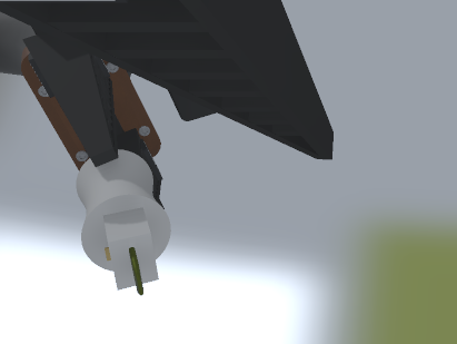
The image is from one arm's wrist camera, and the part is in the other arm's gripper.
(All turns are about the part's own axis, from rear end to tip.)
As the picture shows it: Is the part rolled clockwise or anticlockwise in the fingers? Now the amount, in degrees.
15.1° clockwise
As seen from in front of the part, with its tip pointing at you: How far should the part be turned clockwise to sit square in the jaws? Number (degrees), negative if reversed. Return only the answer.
-15.1
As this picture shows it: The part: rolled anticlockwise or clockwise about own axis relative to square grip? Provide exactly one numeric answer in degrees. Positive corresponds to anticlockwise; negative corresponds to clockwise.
-15.1
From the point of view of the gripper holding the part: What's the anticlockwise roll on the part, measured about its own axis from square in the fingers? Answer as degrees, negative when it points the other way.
+15.1
